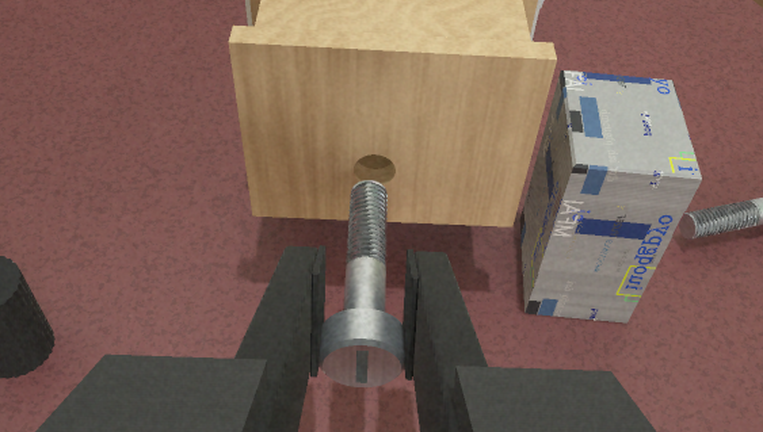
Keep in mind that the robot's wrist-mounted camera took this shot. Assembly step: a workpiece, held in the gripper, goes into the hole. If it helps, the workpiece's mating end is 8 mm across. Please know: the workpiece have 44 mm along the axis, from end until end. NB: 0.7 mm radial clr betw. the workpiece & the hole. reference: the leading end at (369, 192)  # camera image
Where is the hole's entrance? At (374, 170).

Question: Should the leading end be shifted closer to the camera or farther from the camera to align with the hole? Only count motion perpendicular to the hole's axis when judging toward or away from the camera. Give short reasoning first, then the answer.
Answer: Leading end at (369, 192), hole at (374, 170)
Gap along the axis ≈ 8.2 mm
Pushed straight in, it lands at (370, 166)
Its miss has a component of 4.0 px closer to the camera
Scale that way ≈ 3.42 px/mm
Offset = 4.0 / 3.42 = 1.2 mm
Answer: Farther

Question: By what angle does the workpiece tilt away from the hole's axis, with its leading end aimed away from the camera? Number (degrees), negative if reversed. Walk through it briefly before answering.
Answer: Leading end at (369, 192)
30 mm back along its center line: (364, 305)
If it were straight, that would be at (364, 305)
The difference has a component of 0.0 px farther from the camera
At about 3.26 px/mm, that's 0.0 / 3.26 = 0.0 mm
Its back end leans asin(0.0 / 30) = 0° that way
Answer: 0

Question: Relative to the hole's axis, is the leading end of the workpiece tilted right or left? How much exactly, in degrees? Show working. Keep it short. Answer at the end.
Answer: Leading end at (369, 192)
30 mm back along its center line: (364, 305)
If it were straight, that would be at (364, 305)
The difference has a component of 0.3 px left
At about 5.4 px/mm, that's 0.3 / 5.4 = 0.1 mm
Its back end leans asin(0.1 / 30) = 0° that way
Answer: 0°

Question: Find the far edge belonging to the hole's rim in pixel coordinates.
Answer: (373, 186)

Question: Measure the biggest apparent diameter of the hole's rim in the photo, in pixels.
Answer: 42 px

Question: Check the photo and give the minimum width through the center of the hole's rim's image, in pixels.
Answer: 31 px

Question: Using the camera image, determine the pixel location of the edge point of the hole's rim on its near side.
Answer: (375, 154)

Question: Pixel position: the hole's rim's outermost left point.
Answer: (353, 169)

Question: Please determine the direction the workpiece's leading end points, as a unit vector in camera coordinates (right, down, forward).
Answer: [0.00, -0.77, 0.64]

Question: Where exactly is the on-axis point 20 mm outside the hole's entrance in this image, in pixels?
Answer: (372, 237)
